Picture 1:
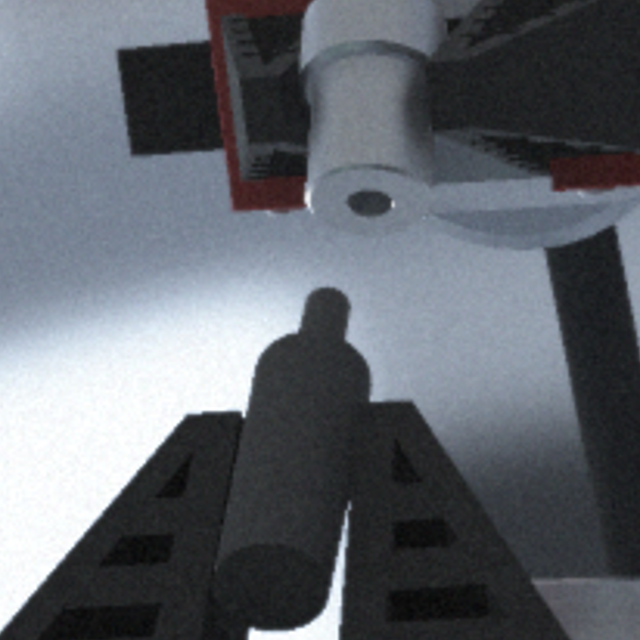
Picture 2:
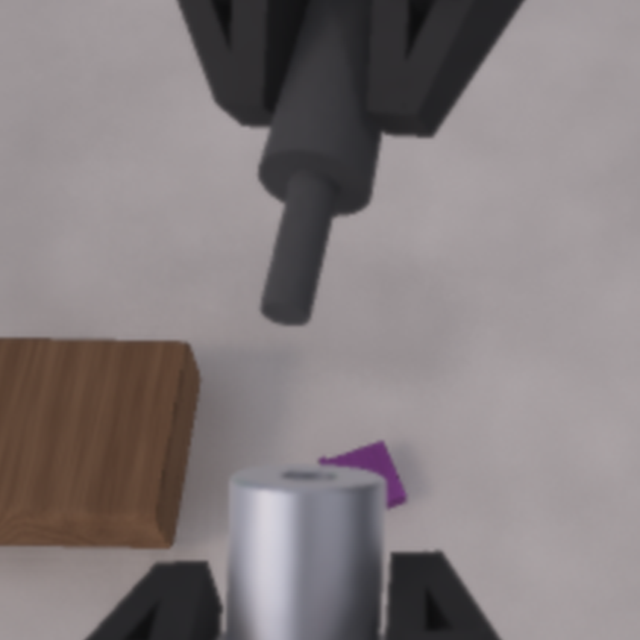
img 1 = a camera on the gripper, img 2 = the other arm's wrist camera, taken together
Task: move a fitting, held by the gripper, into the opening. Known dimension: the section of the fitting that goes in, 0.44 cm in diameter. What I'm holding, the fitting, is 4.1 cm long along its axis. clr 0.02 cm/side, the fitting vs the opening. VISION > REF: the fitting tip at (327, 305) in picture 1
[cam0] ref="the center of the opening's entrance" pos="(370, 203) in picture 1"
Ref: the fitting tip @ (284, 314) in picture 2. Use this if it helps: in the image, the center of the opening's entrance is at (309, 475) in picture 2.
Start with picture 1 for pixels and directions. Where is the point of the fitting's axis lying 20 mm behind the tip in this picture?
(304, 423)
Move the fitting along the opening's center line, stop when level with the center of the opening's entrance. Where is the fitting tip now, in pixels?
(333, 191)
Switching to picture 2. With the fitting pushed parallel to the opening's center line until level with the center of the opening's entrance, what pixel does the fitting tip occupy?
(280, 468)
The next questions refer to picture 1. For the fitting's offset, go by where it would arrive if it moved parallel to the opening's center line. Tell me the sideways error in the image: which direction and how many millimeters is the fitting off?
Left, 3.8 mm
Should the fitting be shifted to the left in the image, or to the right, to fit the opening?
It should be shifted to the right.
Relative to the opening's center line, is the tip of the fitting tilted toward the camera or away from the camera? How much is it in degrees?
30° away
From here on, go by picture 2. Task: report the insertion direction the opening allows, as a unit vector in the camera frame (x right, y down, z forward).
[-0.05, 0.99, 0.11]
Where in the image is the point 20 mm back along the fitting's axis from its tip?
(329, 124)
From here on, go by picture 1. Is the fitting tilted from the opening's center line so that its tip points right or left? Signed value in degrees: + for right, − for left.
4
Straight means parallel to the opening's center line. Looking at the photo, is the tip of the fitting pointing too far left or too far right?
It's pointing too far right.
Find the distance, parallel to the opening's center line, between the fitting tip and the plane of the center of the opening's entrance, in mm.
13.4 mm
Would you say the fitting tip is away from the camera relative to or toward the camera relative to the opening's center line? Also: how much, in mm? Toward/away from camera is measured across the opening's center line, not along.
1.9 mm toward
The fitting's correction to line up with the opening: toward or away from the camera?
Away
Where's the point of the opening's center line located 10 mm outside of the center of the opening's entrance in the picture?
(367, 287)
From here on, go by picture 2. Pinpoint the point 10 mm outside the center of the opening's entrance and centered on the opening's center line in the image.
(312, 358)
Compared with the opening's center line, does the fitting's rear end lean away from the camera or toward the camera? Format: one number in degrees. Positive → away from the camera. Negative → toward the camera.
29
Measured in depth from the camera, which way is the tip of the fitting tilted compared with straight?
Toward the camera
